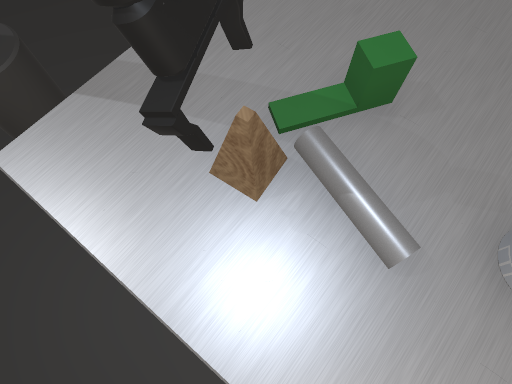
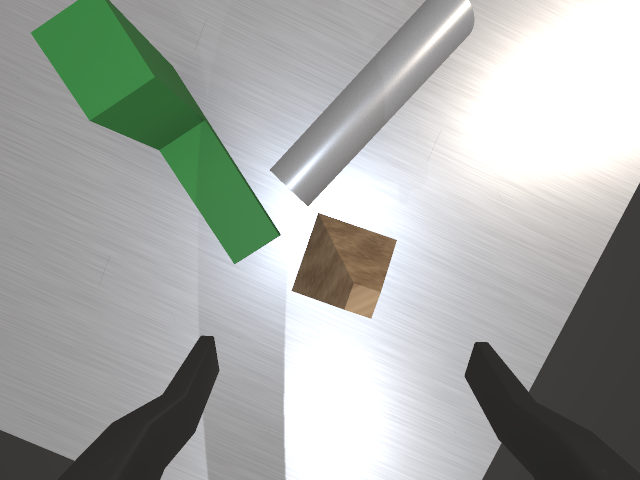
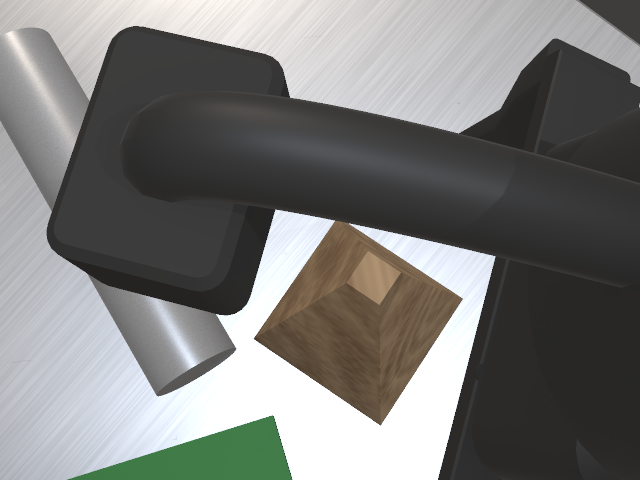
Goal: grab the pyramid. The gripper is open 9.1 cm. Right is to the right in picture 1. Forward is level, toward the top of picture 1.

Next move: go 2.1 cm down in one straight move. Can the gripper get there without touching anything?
Yes.
